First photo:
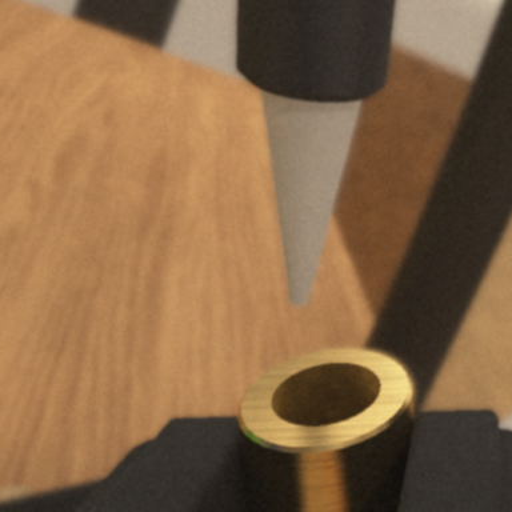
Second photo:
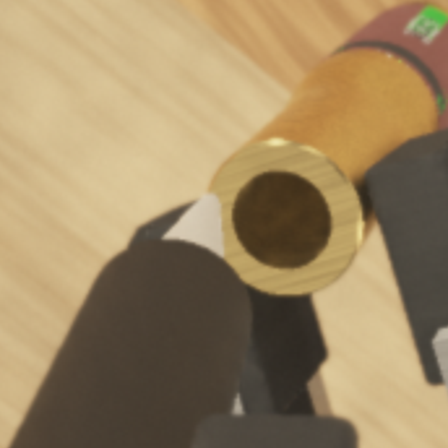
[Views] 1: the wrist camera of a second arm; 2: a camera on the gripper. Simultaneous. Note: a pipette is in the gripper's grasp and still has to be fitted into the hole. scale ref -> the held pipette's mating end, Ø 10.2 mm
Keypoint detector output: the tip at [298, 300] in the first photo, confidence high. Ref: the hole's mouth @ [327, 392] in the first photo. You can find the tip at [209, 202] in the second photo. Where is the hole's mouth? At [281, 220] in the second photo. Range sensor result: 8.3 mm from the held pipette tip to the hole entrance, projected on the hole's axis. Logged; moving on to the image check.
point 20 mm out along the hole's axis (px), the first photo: [310, 225]
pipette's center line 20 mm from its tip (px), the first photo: [309, 141]
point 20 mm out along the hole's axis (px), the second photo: [225, 285]
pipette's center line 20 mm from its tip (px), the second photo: [182, 279]
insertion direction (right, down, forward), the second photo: [0.20, -0.18, 0.96]
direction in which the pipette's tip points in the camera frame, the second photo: [-0.01, -0.23, 0.97]
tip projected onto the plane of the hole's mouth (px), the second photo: [234, 179]
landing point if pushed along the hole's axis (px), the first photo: [305, 362]
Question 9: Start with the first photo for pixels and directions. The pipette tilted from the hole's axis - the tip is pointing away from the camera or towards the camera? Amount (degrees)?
9° away
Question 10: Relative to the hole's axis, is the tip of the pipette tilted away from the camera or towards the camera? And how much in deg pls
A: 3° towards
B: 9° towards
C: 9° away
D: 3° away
C
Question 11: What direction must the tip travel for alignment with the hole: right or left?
right
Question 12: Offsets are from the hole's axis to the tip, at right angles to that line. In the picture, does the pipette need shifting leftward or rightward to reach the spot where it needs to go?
It needs shifting rightward.
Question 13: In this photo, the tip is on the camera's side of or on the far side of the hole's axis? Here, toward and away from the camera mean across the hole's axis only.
far side
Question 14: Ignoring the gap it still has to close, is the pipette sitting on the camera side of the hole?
No
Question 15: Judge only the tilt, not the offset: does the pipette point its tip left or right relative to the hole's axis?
left
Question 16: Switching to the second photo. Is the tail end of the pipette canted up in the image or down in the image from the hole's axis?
down
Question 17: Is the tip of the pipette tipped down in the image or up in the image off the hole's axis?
up
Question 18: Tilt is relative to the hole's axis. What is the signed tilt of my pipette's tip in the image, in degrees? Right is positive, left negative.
-12°
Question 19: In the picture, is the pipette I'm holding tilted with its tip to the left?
Yes
